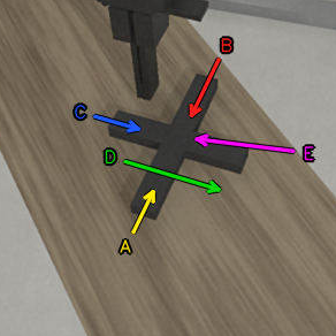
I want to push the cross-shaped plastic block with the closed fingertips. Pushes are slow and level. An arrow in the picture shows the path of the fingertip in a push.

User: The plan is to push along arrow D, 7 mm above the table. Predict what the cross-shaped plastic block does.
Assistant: It slides, and turns counterclockwise by about 45° (seen from above).

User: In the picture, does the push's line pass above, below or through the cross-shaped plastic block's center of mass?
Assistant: Below it

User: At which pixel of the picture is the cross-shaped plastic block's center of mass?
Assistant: (177, 141)

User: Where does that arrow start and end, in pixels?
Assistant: From (125, 161) to (218, 189)
